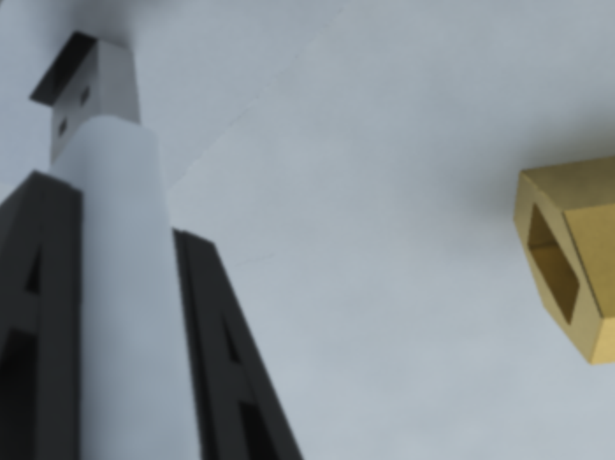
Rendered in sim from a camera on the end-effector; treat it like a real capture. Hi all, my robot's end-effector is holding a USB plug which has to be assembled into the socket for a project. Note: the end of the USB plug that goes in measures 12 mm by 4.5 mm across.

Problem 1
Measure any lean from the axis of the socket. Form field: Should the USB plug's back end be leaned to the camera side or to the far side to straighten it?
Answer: The back end should be leaned 2° to the far side.
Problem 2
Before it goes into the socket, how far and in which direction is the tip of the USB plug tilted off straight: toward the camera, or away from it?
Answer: 2° away from the camera
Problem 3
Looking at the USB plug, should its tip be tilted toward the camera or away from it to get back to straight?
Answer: toward
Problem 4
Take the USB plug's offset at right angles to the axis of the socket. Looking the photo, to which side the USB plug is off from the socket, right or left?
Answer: Right
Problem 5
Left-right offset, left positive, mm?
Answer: -2.5 mm
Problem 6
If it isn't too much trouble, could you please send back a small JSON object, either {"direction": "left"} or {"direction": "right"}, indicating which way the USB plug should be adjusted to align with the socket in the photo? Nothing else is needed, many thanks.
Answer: {"direction": "left"}
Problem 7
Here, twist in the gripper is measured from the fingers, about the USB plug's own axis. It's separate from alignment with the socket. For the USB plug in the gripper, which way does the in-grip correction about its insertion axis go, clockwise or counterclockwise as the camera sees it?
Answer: clockwise
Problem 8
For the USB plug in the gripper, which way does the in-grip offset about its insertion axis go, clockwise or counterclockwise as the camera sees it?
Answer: counterclockwise
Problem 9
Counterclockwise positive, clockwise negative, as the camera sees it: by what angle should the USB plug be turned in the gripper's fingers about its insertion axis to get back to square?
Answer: -7°
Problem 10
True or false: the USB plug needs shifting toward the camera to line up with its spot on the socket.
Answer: True
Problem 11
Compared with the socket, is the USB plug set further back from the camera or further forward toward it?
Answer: Further back
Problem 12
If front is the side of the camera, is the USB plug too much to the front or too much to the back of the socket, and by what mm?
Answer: Too much to the back, 0.7 mm.
